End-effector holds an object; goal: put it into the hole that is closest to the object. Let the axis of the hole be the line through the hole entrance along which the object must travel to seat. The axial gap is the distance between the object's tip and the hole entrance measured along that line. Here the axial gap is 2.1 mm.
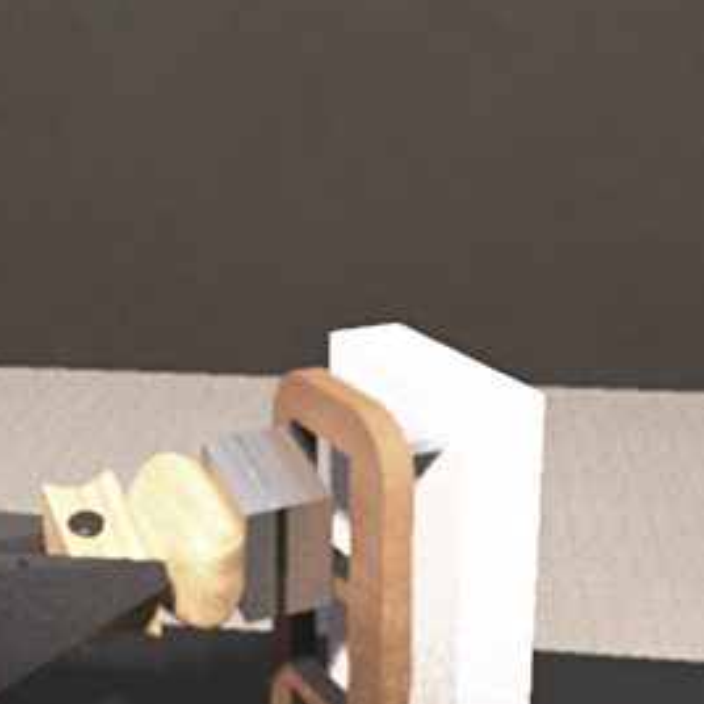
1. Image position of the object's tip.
[309, 512]
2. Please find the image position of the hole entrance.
[318, 498]
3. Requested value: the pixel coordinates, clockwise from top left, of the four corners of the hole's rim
[290, 416], [350, 457], [348, 585], [290, 534]
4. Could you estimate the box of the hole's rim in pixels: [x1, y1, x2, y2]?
[290, 416, 350, 585]
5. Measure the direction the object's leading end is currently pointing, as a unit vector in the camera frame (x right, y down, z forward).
[0.95, -0.17, 0.26]
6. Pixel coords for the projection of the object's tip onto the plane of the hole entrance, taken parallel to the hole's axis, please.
[318, 510]
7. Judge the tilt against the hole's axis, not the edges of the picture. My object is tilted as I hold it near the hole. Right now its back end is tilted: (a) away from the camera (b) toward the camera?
a
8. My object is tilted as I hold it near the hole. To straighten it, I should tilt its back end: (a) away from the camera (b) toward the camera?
b
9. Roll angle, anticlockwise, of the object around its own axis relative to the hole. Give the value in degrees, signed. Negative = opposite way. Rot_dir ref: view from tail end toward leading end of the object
-13
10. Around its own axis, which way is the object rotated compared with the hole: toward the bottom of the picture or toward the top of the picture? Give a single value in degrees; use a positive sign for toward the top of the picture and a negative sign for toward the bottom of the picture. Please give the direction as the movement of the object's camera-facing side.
-13
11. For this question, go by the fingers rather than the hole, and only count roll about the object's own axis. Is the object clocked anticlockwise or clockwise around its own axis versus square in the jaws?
Clockwise
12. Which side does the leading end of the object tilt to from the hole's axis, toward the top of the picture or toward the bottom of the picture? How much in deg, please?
Up, 2 deg
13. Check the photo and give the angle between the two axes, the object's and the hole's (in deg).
7 deg
